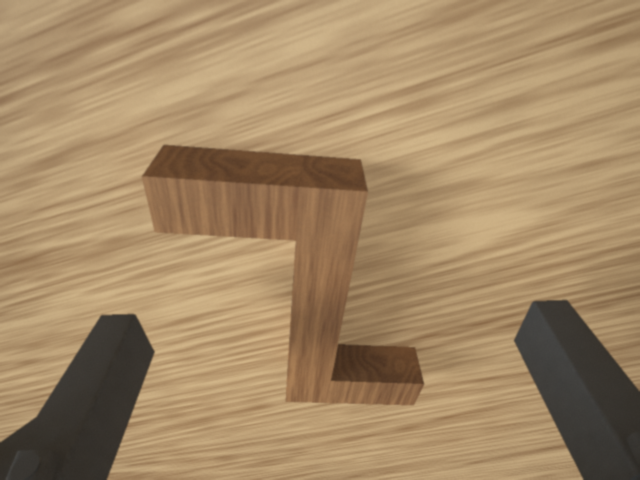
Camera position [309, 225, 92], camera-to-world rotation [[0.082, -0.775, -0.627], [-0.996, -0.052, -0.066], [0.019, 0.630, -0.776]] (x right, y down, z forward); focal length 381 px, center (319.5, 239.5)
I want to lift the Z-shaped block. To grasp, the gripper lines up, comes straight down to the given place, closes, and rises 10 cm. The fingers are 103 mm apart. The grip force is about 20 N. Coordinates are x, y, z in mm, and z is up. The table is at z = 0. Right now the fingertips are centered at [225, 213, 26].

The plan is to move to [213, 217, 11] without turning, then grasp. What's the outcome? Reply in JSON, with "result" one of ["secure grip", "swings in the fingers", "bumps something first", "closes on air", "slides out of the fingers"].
{"result": "secure grip"}

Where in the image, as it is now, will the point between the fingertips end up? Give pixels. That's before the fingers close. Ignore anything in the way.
[317, 313]
